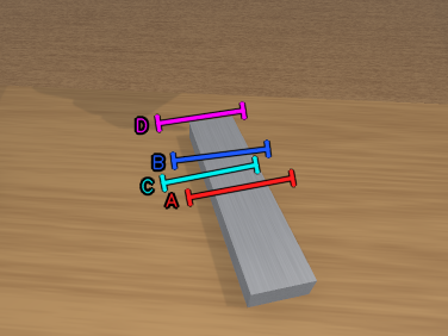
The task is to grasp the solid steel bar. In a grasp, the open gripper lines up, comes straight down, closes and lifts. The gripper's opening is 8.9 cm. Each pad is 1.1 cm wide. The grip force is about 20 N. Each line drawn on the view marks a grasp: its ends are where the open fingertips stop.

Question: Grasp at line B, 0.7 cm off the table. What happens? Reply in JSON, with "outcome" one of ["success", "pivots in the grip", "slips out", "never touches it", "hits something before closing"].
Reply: {"outcome": "pivots in the grip"}
